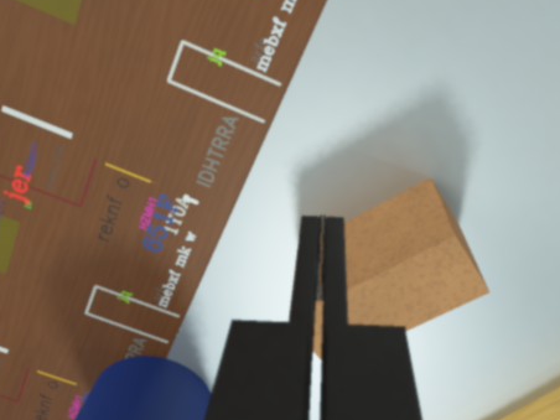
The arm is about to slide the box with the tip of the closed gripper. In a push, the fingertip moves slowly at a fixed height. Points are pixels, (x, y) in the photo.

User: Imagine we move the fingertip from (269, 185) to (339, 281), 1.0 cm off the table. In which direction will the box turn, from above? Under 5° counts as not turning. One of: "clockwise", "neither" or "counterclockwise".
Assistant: counterclockwise
